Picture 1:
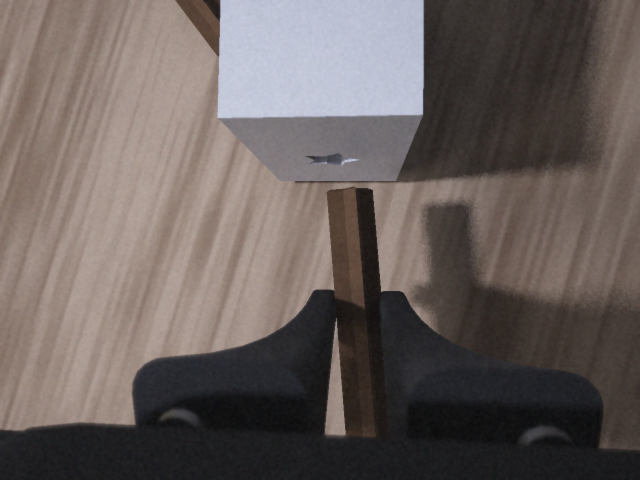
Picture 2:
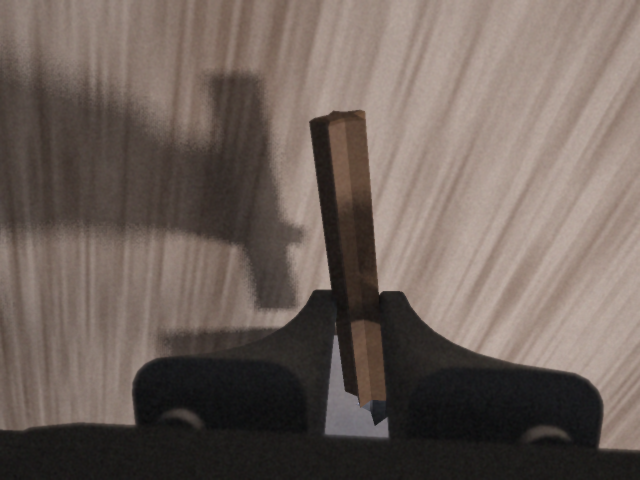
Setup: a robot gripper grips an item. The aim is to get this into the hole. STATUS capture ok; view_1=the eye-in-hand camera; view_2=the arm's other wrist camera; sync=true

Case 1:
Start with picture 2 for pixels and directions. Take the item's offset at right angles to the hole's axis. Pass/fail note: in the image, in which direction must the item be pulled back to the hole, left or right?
Right

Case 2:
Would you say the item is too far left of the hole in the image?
Yes

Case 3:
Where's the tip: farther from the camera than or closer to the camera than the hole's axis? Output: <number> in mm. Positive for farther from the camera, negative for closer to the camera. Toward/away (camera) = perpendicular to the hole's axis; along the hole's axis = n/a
-3

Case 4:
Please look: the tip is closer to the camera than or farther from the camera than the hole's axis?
Closer

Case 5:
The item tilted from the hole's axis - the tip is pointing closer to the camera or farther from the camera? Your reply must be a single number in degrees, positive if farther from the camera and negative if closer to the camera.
0

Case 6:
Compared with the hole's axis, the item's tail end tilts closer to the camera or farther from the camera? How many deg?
0°

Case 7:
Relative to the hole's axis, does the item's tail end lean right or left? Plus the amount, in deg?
Left, 5°
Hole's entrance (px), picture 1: (331, 160)
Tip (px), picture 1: (347, 190)
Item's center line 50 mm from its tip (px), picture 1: (363, 392)
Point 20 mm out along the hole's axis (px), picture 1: (329, 237)
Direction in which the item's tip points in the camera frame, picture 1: [-0.08, -1.00, 0.05]
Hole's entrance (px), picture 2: (382, 405)
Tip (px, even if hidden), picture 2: (367, 392)
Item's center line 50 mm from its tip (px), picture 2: (351, 231)
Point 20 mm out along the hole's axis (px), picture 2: (384, 353)
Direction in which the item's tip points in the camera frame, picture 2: [0.12, 0.88, 0.46]
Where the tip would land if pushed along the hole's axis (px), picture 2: (367, 412)
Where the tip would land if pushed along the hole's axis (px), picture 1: (347, 157)
